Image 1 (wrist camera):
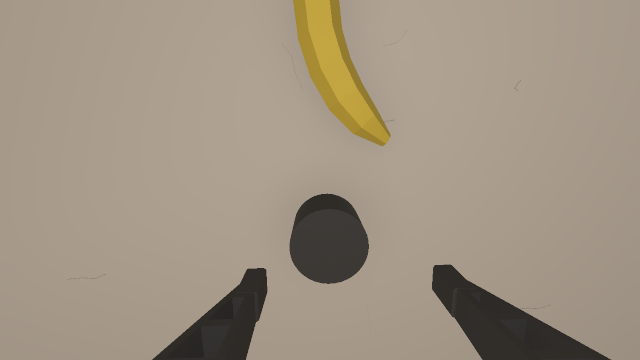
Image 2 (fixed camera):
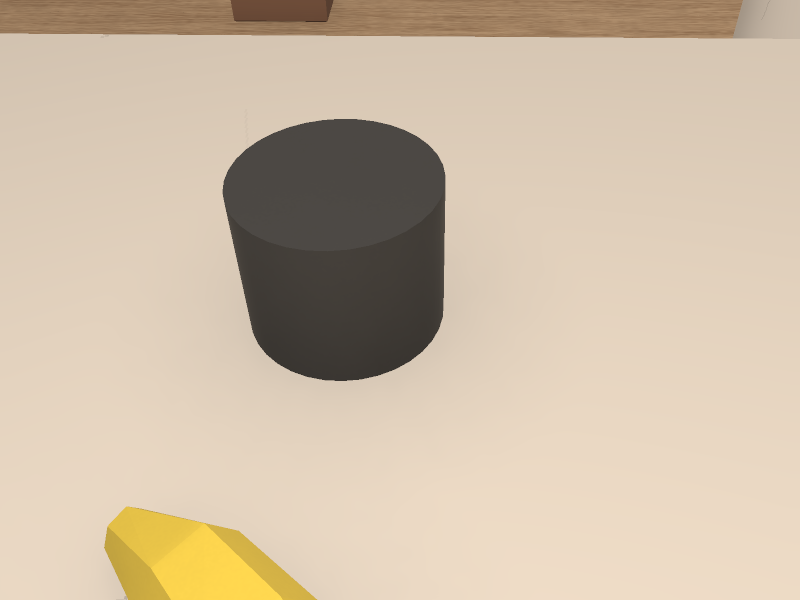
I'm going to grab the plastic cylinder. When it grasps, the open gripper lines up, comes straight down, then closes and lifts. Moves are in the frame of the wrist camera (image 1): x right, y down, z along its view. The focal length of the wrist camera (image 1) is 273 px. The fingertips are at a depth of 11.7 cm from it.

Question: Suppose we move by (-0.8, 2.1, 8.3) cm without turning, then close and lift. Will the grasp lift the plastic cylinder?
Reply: No.

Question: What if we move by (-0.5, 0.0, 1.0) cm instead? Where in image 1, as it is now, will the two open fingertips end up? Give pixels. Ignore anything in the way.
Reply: (261, 272) and (413, 269)

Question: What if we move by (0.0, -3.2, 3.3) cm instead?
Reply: (278, 200) and (407, 198)

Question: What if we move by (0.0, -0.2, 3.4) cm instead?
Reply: (279, 254) and (406, 251)

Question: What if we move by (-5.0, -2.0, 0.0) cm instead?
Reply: (150, 232) and (316, 229)

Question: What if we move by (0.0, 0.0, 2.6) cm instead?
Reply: (276, 263) and (411, 260)

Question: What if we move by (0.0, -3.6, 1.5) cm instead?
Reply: (272, 194) and (418, 192)
